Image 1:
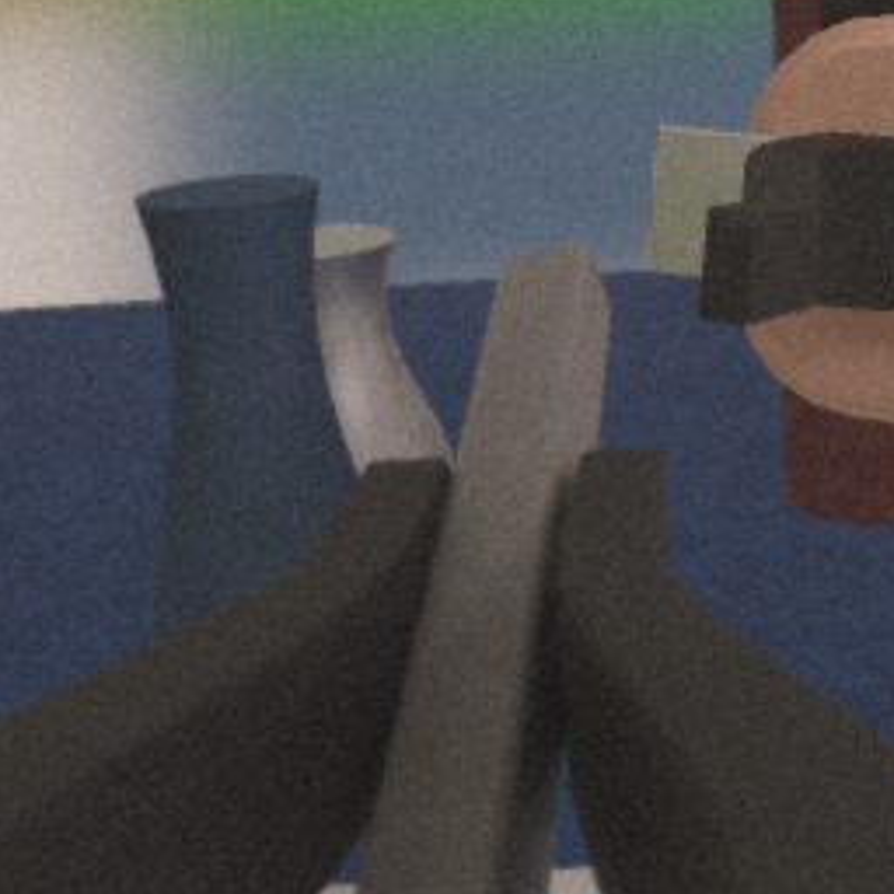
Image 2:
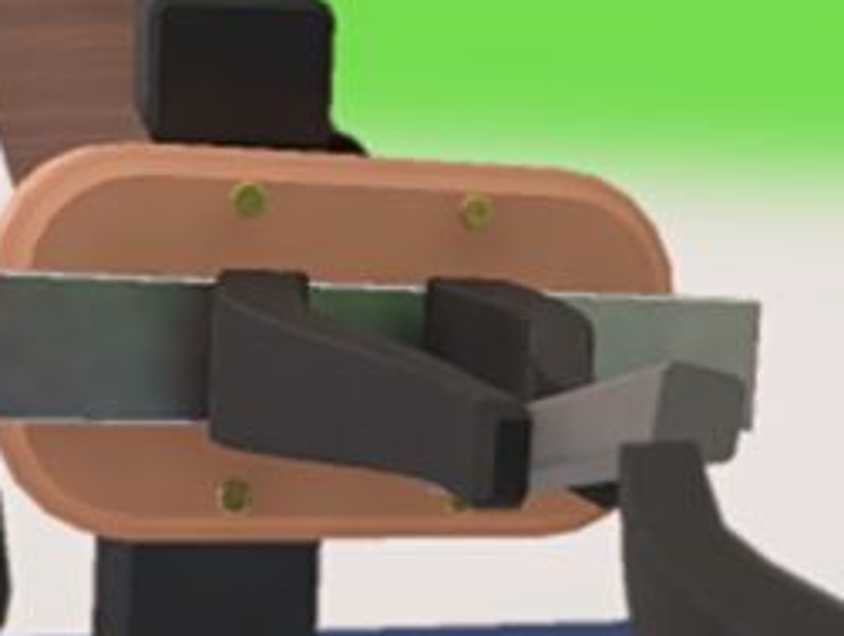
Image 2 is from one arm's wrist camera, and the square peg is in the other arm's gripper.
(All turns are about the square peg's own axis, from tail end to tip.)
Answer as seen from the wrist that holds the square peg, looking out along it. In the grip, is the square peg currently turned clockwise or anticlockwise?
anticlockwise
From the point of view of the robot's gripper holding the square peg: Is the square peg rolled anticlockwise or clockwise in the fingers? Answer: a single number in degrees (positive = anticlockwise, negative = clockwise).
12.0
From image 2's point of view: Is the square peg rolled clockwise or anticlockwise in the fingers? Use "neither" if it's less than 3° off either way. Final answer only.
clockwise
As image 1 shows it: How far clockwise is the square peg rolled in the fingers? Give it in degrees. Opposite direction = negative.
-12.0
